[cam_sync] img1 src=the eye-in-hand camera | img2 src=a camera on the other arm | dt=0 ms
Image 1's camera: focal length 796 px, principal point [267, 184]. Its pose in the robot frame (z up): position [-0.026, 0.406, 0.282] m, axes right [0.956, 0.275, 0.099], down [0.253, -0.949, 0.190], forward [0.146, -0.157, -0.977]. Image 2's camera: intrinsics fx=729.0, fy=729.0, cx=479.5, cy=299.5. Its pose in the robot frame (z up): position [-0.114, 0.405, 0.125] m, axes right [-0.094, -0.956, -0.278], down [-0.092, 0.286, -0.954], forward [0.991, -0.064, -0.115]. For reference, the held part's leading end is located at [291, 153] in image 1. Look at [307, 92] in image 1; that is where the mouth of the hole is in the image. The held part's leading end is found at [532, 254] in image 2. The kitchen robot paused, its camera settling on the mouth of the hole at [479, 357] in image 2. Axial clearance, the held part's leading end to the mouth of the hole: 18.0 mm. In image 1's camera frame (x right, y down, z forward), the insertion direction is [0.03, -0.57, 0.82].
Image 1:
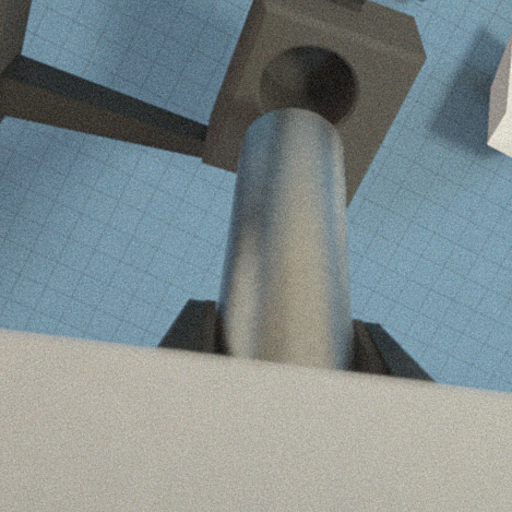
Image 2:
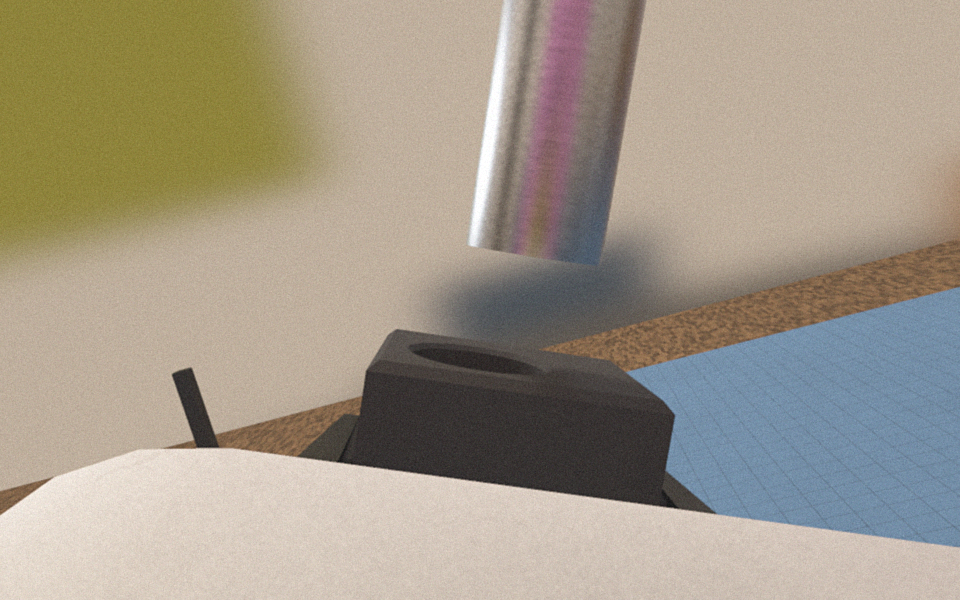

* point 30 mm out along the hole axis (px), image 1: [309, 165]
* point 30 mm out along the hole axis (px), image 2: [508, 175]
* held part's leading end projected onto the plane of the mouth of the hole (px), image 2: [515, 364]

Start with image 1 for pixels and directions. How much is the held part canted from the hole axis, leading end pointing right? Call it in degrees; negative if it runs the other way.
1.3

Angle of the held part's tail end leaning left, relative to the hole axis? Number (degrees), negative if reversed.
1.3
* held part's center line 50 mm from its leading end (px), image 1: [283, 319]

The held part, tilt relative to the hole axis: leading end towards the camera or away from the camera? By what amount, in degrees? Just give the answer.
away, 0.5°

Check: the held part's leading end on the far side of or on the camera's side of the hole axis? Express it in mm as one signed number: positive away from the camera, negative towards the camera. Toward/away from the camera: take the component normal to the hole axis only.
5

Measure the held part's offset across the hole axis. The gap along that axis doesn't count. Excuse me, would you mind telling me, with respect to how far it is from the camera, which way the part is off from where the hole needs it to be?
Too far from the camera
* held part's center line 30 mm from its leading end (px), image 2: [563, 64]
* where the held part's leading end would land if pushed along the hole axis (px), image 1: [291, 111]
